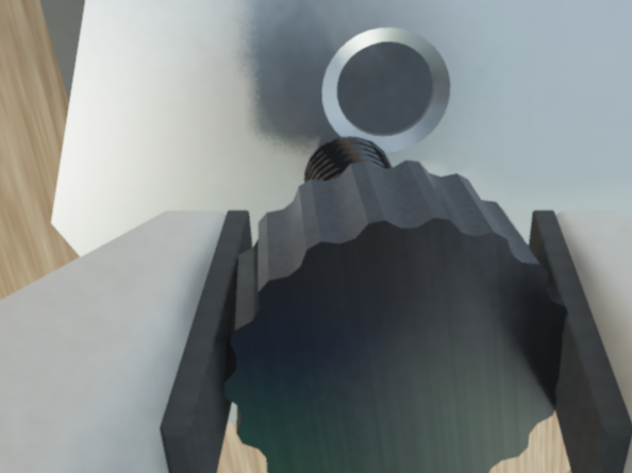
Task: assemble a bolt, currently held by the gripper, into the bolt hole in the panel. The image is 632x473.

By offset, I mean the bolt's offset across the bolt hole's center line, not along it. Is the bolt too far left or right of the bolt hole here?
left

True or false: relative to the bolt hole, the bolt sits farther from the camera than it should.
True

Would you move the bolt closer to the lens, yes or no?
Yes

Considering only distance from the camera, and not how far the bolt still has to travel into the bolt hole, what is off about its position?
It is too far from the camera
